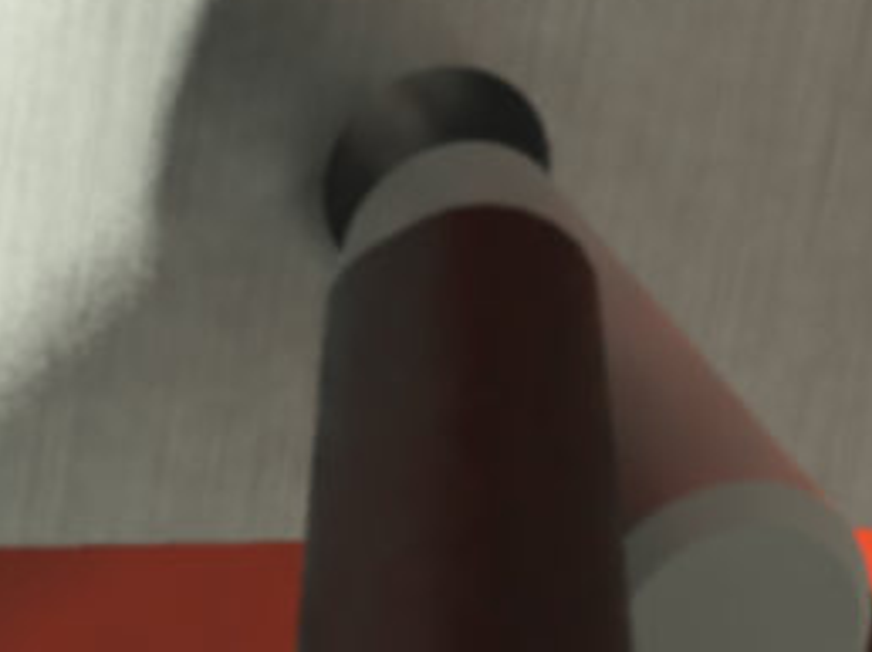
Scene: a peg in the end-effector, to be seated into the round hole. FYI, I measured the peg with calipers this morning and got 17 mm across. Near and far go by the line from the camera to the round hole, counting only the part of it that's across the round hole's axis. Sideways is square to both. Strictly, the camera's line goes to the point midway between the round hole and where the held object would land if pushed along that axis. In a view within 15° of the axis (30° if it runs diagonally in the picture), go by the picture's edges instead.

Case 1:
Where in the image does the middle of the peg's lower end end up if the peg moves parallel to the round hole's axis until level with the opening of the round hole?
x=434, y=223
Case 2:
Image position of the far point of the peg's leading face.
x=501, y=316
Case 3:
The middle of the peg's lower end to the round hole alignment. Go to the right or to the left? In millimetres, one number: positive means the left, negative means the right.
-2
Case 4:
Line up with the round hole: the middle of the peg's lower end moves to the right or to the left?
right
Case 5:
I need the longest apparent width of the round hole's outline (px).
243
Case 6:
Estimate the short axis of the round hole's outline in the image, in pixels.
212
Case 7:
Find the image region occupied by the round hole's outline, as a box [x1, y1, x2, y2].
[322, 65, 551, 293]
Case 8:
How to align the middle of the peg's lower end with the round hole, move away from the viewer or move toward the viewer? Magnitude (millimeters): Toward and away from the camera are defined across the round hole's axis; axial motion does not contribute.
3 mm toward
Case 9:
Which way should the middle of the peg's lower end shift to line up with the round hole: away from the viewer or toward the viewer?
toward
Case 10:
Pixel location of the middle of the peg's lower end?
x=450, y=247
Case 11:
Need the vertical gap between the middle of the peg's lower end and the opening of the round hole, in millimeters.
4
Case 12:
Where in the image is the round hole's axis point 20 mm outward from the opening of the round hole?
x=537, y=314
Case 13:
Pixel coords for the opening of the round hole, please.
x=438, y=180
